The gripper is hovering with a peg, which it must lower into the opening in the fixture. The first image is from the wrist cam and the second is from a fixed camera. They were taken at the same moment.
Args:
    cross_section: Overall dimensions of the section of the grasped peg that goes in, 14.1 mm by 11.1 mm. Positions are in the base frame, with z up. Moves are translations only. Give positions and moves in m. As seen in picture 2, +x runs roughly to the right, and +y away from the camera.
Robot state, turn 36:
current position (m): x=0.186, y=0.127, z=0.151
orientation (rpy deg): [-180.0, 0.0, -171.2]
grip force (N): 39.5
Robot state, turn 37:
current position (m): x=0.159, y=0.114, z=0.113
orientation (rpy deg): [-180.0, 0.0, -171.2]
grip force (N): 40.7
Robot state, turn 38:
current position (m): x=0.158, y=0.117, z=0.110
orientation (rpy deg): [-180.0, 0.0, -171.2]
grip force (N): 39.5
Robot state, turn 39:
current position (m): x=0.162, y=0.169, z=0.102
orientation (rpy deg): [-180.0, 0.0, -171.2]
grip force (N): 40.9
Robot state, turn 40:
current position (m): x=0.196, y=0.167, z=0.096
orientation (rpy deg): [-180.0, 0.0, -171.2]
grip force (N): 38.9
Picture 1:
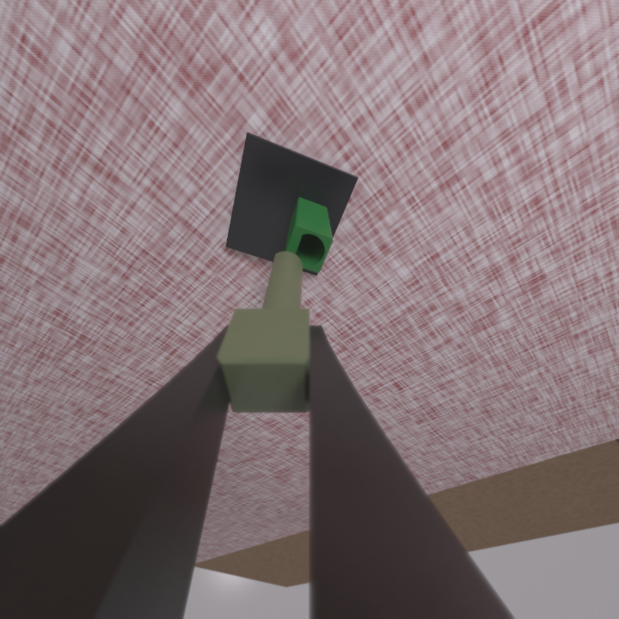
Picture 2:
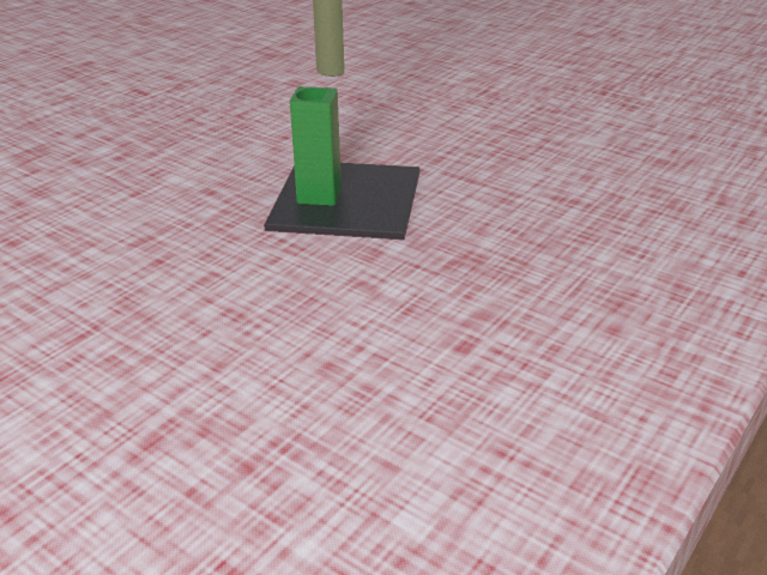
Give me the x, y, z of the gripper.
x=0.196, y=0.167, z=0.096
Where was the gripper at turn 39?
x=0.162, y=0.169, z=0.102
